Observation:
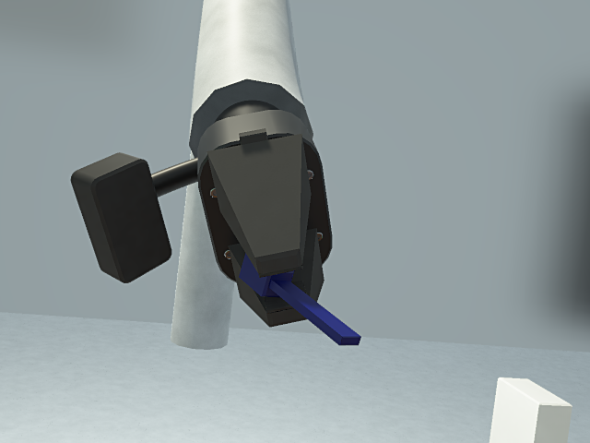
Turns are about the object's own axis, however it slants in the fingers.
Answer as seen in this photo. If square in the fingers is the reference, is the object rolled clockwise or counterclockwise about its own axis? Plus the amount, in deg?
clockwise, 29°
